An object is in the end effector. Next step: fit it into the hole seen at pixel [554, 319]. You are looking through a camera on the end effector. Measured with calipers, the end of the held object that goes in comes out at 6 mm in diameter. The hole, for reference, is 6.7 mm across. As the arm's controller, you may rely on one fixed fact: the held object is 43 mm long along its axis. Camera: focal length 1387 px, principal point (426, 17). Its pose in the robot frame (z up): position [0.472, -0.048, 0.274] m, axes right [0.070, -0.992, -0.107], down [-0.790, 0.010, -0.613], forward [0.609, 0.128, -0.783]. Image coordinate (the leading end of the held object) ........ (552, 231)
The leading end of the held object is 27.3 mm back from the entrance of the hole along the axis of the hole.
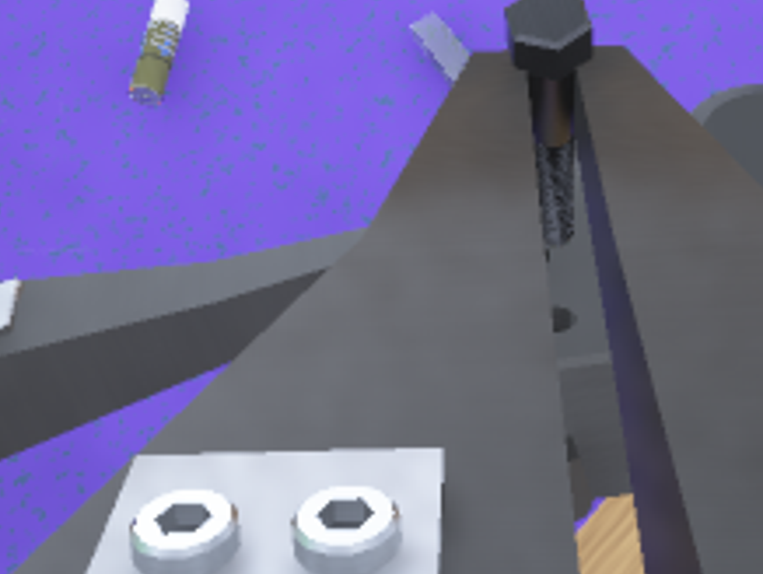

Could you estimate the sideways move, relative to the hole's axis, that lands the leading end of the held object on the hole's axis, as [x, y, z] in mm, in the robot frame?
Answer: [15.2, 1.0, -8.3]

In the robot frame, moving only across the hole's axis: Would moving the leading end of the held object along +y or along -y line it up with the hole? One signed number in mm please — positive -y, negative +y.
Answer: -1.0

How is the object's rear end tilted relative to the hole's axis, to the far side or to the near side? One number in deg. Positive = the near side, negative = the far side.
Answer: 22

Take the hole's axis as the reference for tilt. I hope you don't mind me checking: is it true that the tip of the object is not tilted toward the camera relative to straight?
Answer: Yes

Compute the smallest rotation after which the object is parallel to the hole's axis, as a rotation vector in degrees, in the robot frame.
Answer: [-1, 22, 1]

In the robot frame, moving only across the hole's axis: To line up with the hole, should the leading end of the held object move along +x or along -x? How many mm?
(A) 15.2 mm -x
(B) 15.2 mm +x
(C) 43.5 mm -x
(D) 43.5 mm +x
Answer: B

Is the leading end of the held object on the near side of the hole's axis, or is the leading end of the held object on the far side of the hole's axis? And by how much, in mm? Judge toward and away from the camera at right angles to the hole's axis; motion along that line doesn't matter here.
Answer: 17.4 mm to the near side

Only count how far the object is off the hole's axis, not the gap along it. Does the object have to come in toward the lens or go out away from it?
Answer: out
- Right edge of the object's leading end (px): (573, 230)
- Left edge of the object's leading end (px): (531, 231)
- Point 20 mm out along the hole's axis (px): (550, 210)
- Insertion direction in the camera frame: [0.06, 0.92, 0.40]
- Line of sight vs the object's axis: 36°
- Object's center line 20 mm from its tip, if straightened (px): (548, 102)
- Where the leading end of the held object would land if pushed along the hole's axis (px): (558, 390)
